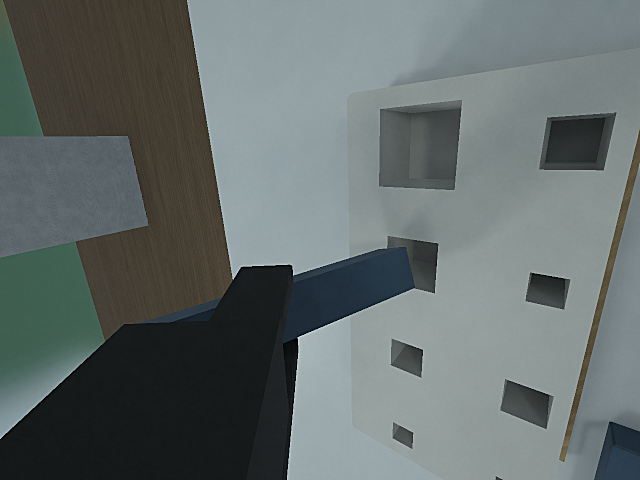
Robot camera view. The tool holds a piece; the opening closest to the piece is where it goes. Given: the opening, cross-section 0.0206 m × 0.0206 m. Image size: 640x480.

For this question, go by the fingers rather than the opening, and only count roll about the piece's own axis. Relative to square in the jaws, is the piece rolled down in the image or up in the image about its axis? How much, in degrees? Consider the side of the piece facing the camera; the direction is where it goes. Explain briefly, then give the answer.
Across its tip, its midline runs from (393, 249) to (401, 283)
Square in the fingers, that would run from (397, 250) to (397, 282)
So it's rolled about 19° up in the image
Answer: up, 19 degrees
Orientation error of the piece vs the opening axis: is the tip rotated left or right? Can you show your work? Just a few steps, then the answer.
Tip at (397, 266)
30 mm back along its center line: (332, 290)
If it were straight, that would be at (357, 297)
The difference has a component of 29.4 px left
At about 2.76 px/mm, that's 29.4 / 2.76 = 10.7 mm
Its rear end leans asin(10.7 / 30) = 21° that way, so its tip points right
Answer: right
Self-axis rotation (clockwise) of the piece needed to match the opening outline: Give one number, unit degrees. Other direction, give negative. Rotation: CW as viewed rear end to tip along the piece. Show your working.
Across its tip, its midline runs from (393, 249) to (401, 283)
Matched to the opening, that would run from (397, 250) to (397, 282)
So it's rolled about 19° counterclockwise
Answer: 19
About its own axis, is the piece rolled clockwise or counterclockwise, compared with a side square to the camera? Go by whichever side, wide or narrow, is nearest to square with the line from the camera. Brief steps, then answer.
Across its tip, its midline runs from (393, 249) to (401, 283)
Square to the camera, that would run from (391, 250) to (404, 283)
So it's rolled about 13° clockwise
Answer: clockwise
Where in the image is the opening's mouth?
(410, 263)
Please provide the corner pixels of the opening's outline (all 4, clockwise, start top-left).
(387, 235), (438, 243), (434, 293), (386, 281)
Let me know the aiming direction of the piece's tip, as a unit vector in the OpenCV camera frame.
[0.85, -0.22, 0.48]
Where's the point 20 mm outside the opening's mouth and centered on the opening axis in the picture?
(388, 281)
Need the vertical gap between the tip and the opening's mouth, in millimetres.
8.3 mm
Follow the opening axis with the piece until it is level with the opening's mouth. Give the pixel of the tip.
(406, 260)
